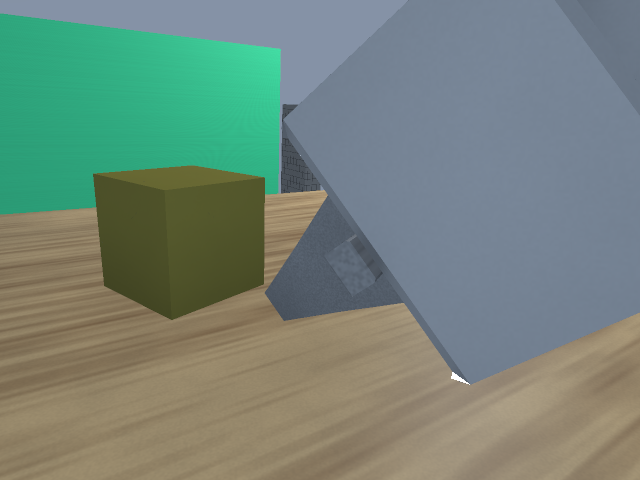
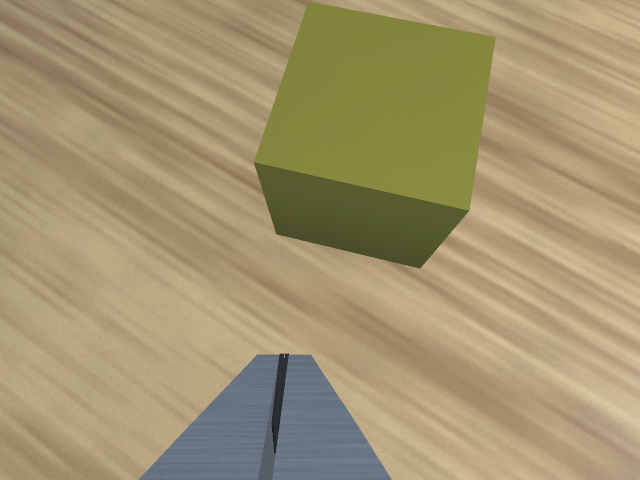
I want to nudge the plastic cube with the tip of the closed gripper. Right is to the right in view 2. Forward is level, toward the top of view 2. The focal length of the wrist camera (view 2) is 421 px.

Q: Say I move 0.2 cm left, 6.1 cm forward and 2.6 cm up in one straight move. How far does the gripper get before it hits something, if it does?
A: About 4.2 cm
